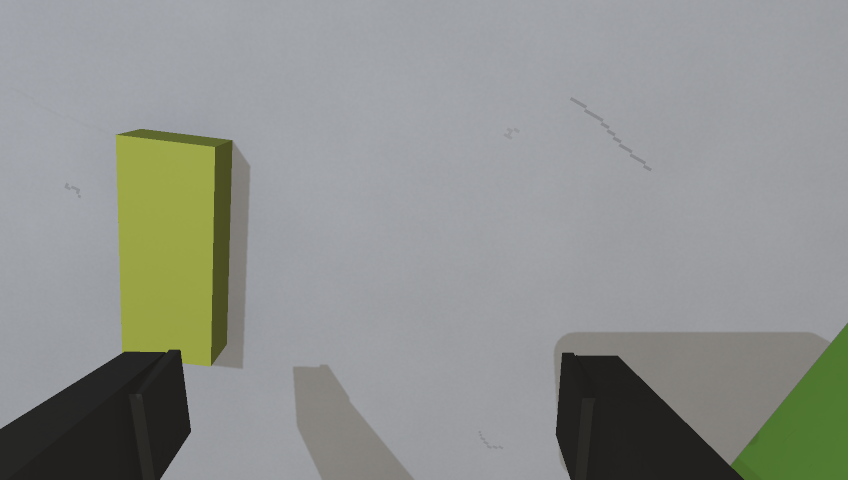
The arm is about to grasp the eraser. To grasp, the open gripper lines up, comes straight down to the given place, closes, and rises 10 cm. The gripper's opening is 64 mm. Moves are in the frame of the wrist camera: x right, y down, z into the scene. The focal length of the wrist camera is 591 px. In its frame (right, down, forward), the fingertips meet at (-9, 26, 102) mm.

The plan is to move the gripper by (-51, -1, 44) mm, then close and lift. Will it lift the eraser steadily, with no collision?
Yes.
